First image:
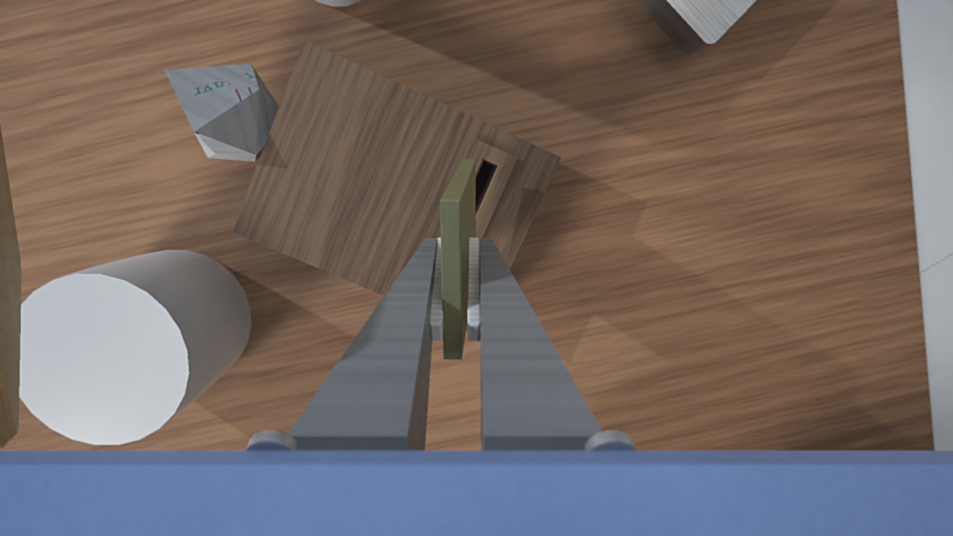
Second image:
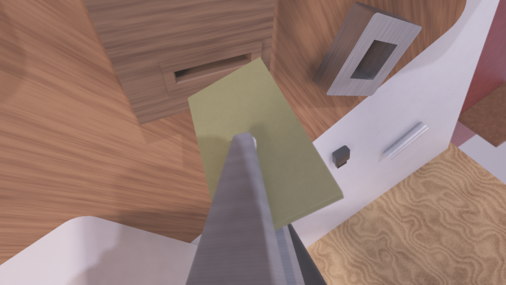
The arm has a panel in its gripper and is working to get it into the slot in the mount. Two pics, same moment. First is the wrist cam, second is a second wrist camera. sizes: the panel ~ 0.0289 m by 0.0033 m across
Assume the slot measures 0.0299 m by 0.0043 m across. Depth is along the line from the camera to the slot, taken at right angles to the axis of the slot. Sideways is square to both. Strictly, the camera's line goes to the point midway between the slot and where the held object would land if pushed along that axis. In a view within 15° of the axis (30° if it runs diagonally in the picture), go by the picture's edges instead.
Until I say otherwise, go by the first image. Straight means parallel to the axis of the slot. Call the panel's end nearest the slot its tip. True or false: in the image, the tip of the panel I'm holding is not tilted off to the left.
True
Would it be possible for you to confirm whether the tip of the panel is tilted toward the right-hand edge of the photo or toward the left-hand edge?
It is tilted toward the right-hand edge.
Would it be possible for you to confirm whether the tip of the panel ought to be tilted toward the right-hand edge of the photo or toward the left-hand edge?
It ought to be tilted toward the left-hand edge.
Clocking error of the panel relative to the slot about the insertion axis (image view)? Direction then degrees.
CCW 24 deg
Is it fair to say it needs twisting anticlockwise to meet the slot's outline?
No
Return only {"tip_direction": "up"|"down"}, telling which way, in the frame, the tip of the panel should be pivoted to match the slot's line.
{"tip_direction": "down"}
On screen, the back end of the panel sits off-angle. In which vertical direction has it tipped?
Down
